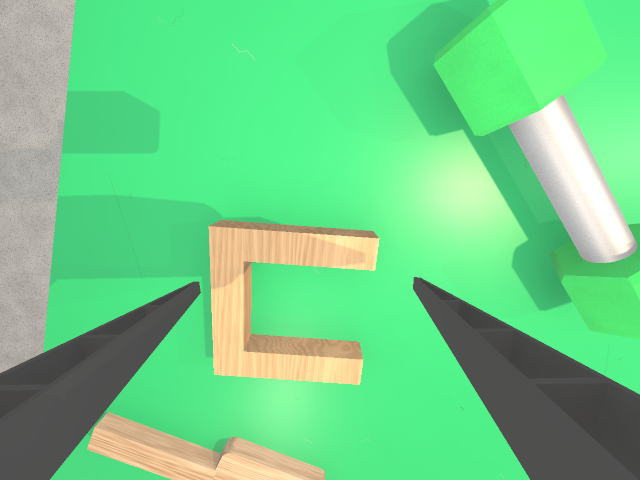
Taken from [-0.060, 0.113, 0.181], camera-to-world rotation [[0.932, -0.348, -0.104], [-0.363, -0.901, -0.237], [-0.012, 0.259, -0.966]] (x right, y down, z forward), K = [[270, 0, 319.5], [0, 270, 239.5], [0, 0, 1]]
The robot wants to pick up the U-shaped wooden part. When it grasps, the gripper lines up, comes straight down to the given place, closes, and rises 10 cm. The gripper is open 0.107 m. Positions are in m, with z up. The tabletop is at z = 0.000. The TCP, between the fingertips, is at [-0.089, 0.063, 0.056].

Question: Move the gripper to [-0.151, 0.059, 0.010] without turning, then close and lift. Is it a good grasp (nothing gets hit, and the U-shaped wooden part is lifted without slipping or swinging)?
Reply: Yes.

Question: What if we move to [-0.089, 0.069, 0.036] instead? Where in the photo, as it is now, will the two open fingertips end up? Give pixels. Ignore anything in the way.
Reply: [210, 263] and [399, 259]

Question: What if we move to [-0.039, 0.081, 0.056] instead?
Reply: [276, 218] and [507, 213]

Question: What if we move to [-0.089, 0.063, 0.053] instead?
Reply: [202, 285] and [411, 281]

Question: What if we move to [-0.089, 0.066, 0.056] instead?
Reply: [197, 282] and [411, 278]

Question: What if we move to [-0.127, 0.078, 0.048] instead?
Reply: [129, 280] and [329, 276]

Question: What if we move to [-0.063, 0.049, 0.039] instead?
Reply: [265, 280] and [456, 276]

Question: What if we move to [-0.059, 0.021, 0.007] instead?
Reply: [296, 294] and [449, 291]
